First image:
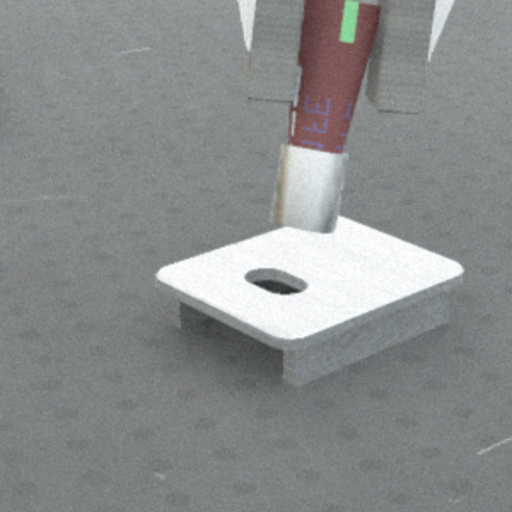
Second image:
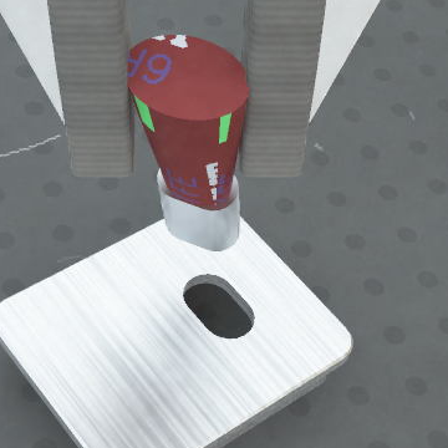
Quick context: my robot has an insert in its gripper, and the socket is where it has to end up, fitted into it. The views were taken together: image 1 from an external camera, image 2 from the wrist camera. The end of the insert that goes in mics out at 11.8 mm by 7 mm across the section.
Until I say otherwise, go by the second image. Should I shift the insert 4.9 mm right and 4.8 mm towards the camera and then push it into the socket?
No. Swing the insert's back end 7° right and 15° away from the camera, pivoting on its tip. Turn it 29° clockwise, as seen from its back end. Then make that move, and push it straight in.
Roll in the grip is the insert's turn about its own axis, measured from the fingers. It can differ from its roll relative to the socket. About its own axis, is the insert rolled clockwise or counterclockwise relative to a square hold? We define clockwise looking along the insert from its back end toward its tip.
Clockwise
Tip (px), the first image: (302, 227)
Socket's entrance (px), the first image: (276, 281)
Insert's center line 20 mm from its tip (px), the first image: (320, 113)
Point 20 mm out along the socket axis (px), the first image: (276, 176)
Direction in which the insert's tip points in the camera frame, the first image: [-0.16, 0.97, 0.16]
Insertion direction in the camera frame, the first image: [-0.03, 0.91, 0.41]
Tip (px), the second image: (202, 226)
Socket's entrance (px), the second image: (218, 305)
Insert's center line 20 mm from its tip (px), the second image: (195, 160)
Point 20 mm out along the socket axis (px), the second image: (237, 225)
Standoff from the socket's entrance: 12.5 mm
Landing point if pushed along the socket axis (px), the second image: (193, 276)
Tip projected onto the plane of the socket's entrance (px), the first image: (301, 293)
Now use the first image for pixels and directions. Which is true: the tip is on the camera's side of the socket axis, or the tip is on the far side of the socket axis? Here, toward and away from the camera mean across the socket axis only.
Camera's side
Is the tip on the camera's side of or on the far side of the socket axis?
Camera's side
